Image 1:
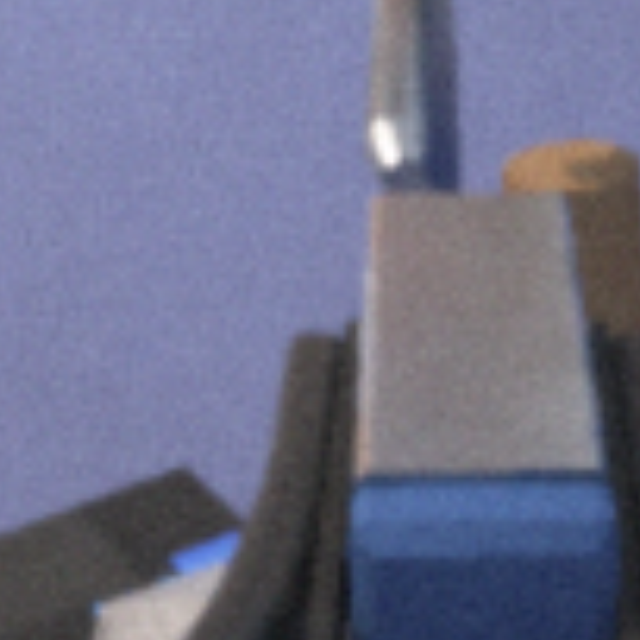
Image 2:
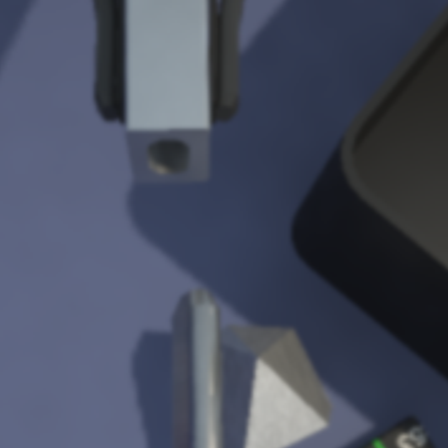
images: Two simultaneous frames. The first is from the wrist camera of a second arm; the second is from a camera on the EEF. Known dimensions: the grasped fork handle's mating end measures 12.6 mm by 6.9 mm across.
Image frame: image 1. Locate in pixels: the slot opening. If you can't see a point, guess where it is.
(469, 314)

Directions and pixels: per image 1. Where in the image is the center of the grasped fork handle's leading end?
(412, 193)

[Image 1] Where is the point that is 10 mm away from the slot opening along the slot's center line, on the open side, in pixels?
(466, 252)

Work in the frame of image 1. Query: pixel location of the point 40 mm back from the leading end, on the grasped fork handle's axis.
(415, 31)

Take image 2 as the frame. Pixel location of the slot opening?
(169, 157)

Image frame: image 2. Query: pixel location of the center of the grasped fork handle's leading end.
(195, 294)

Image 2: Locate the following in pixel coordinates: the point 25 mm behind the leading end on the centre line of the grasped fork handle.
(196, 419)

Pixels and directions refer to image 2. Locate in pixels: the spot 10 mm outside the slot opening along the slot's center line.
(169, 205)

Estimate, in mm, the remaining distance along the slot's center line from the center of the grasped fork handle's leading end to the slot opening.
27.1 mm

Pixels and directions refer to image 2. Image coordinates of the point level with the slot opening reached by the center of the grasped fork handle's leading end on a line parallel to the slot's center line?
(193, 164)

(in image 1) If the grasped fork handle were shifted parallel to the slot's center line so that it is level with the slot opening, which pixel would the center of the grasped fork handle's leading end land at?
(410, 351)

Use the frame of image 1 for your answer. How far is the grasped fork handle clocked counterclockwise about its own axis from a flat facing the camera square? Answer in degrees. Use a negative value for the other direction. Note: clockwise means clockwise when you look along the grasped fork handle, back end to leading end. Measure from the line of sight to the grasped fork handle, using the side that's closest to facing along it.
-29

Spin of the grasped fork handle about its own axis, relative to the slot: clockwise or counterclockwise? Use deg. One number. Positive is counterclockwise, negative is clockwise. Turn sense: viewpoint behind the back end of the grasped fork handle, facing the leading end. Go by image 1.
-28

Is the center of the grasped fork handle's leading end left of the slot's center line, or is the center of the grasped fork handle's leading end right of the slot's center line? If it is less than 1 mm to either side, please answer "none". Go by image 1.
Left

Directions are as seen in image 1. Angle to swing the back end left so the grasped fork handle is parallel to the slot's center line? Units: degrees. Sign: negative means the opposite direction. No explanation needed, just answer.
0

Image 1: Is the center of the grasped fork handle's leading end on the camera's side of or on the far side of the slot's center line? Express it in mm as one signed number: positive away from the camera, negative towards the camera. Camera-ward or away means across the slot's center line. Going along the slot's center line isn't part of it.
+3.2

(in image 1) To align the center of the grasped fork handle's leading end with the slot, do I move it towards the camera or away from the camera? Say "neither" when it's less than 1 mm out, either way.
Towards

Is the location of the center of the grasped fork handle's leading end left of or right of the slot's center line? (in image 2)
Right

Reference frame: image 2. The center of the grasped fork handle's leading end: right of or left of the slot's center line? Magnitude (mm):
Right, 4.8 mm
